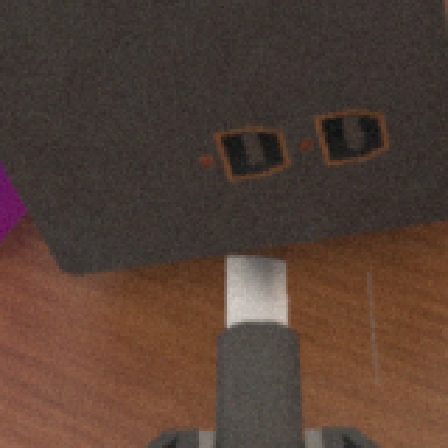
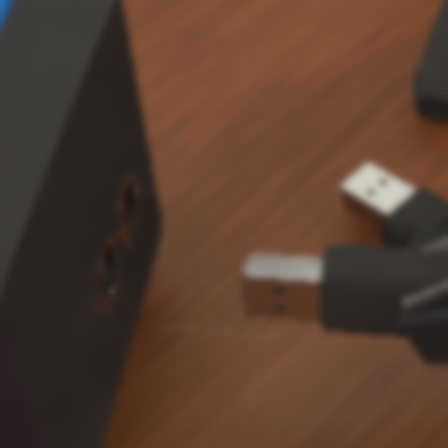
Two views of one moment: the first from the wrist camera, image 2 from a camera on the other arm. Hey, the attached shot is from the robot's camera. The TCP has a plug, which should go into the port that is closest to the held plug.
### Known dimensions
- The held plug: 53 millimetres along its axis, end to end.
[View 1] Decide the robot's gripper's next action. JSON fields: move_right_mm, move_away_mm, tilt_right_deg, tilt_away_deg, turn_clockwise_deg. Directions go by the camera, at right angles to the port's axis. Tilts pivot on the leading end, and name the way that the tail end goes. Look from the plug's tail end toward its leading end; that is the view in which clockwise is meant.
{"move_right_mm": -0.1, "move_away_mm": 0.0, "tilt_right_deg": 0, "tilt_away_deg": 0, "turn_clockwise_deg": -12}
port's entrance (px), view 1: (253, 152)
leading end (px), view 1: (256, 274)
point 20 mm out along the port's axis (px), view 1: (255, 261)
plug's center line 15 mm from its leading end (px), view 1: (258, 372)
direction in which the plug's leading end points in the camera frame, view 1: [-0.01, -0.72, 0.70]
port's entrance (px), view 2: (108, 272)
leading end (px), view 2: (246, 281)
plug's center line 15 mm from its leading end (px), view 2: (343, 288)
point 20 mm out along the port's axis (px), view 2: (232, 281)
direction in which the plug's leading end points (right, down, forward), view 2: [-0.99, -0.08, 0.13]
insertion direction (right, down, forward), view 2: [-0.99, -0.09, 0.14]
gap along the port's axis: 22.2 mm
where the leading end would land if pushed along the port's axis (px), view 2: (108, 271)
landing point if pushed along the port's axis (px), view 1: (254, 152)
